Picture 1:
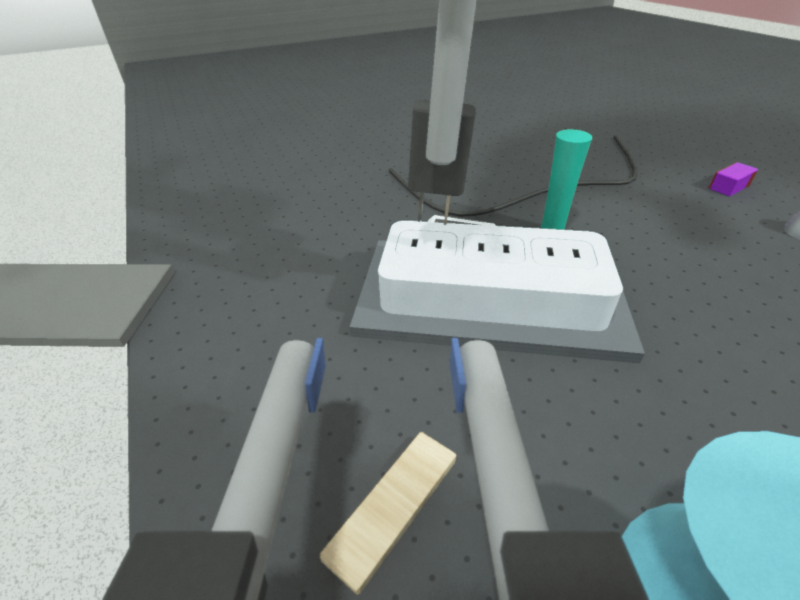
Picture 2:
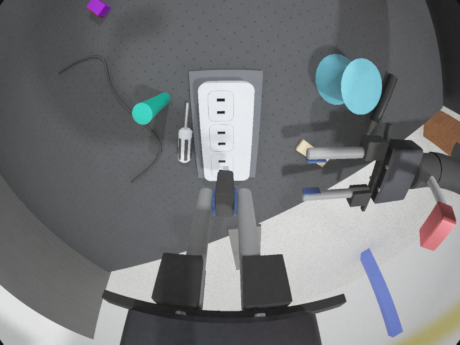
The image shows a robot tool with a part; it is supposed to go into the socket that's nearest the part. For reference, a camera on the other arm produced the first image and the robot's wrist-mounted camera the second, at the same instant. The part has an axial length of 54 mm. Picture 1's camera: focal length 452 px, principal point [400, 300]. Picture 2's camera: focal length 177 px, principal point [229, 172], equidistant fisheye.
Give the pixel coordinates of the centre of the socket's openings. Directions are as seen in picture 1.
[426, 243]
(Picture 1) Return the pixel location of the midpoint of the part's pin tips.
[432, 221]
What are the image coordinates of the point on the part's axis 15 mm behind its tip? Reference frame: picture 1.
[435, 193]
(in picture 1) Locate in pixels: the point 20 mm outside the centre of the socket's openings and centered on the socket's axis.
[427, 209]
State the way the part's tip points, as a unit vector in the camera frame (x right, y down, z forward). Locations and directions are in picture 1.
[-0.05, 0.77, 0.64]
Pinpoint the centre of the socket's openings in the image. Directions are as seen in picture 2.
[222, 166]
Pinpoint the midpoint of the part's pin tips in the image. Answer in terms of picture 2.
[225, 171]
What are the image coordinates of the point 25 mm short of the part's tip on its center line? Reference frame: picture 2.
[225, 185]
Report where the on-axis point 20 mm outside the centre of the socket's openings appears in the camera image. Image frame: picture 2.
[222, 176]
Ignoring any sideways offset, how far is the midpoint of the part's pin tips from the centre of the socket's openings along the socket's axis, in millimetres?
16 mm
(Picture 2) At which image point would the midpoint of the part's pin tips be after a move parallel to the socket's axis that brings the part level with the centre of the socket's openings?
[225, 163]
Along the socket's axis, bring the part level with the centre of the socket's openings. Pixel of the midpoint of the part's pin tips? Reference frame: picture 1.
[431, 248]
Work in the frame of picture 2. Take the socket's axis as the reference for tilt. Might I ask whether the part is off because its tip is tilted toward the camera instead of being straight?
No
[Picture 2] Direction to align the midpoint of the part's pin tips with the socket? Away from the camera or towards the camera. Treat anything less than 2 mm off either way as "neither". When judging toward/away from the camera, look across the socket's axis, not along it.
Away
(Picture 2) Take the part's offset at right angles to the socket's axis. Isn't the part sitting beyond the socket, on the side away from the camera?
No
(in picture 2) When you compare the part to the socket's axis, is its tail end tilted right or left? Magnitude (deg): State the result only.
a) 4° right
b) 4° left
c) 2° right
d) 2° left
d
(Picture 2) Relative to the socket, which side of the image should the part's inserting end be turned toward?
Left
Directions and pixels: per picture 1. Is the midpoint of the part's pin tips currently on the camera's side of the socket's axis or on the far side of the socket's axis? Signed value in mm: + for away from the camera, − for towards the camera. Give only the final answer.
-4
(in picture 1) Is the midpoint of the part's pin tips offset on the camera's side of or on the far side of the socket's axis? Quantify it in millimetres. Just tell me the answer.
4 mm to the camera's side
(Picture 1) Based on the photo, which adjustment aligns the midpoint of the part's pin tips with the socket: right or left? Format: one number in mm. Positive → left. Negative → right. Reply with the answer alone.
3
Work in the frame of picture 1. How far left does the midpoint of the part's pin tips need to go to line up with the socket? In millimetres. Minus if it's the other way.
3
